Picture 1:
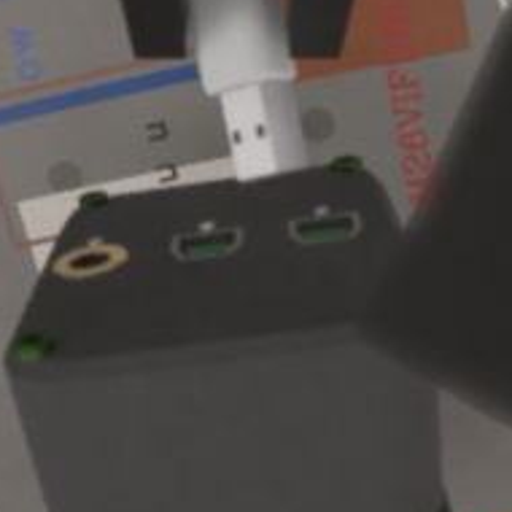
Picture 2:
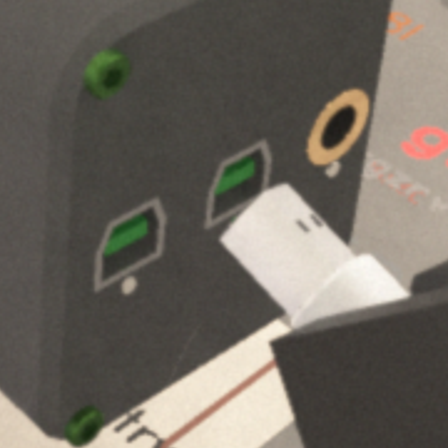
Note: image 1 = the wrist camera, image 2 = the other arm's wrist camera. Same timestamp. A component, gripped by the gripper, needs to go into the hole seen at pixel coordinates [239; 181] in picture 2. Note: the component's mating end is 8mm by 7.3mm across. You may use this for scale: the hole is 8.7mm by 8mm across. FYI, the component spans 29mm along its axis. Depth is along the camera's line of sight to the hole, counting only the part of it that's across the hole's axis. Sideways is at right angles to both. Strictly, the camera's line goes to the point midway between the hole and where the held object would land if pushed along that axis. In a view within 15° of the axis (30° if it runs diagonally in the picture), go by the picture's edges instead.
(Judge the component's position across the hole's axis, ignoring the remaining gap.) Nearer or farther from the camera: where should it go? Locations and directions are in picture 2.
farther
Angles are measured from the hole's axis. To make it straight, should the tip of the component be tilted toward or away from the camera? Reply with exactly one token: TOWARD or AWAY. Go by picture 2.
AWAY
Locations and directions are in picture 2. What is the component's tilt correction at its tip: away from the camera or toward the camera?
The tip needs 17° away from the camera.
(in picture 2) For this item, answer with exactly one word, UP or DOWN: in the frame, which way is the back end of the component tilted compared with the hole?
DOWN
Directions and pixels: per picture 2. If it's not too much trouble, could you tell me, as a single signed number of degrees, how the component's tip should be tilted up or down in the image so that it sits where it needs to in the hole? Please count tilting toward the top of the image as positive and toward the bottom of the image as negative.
-9°
